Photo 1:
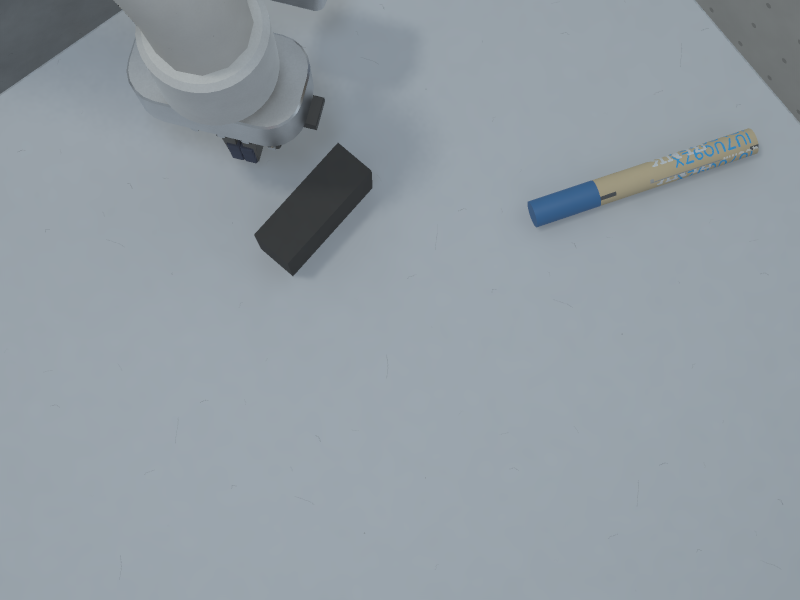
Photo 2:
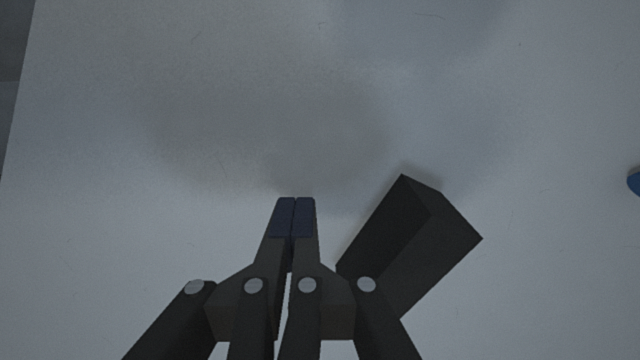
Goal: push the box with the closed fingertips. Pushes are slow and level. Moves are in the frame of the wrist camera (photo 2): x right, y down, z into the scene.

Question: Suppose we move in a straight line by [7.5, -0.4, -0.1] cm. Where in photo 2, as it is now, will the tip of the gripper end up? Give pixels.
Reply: [465, 204]

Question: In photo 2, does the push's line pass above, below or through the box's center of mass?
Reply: Above it

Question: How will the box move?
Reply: It slides, and turns clockwise by about 35° (seen from above).
